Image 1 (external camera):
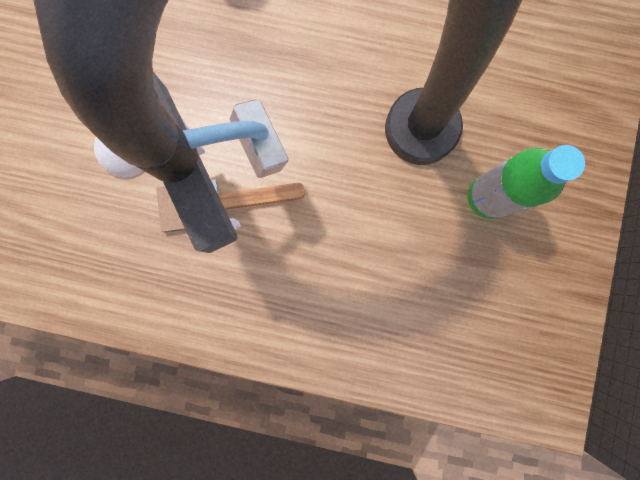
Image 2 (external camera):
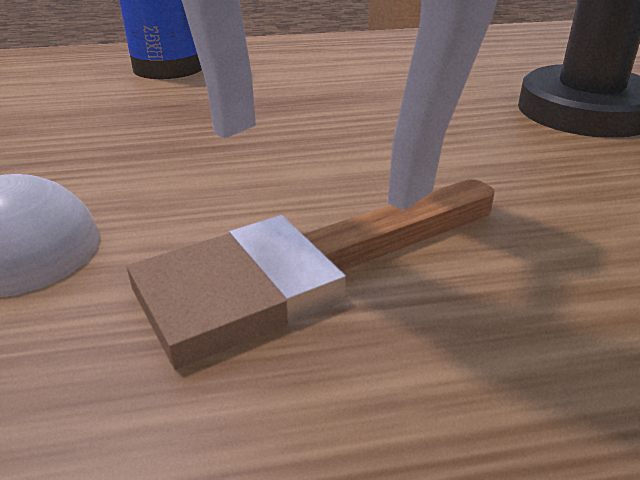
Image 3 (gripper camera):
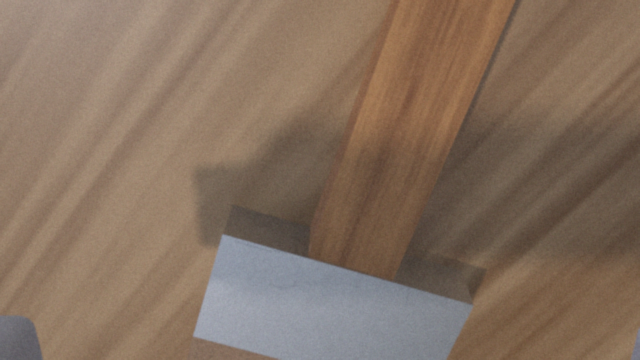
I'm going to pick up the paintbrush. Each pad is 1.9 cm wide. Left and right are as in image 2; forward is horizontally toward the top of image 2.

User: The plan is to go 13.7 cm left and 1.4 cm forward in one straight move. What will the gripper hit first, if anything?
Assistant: Nothing
